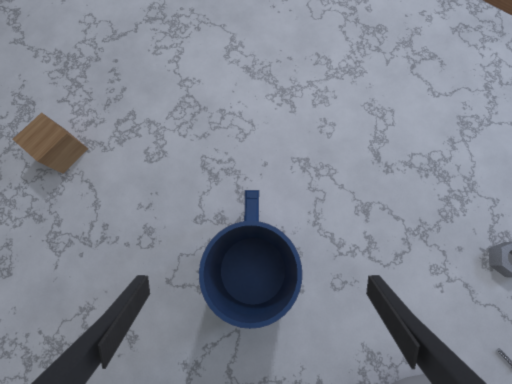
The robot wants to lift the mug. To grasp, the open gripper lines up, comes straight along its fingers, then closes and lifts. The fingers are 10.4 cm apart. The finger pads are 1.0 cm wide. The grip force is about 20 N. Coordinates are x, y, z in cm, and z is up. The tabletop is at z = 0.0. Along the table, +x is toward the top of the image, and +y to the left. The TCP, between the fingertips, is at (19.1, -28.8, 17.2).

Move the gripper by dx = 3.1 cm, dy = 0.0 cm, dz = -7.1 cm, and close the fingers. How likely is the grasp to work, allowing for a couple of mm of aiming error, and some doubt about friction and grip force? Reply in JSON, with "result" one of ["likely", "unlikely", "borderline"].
{"result": "borderline"}

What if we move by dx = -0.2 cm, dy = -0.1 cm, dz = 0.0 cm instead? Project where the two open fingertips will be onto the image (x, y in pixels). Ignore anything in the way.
(150, 289) and (368, 289)

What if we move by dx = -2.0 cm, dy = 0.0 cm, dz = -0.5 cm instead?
(149, 327) and (367, 328)

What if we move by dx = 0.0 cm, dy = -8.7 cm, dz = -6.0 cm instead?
(308, 279) and (461, 279)

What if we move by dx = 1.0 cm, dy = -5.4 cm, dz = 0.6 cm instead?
(262, 263) and (486, 263)
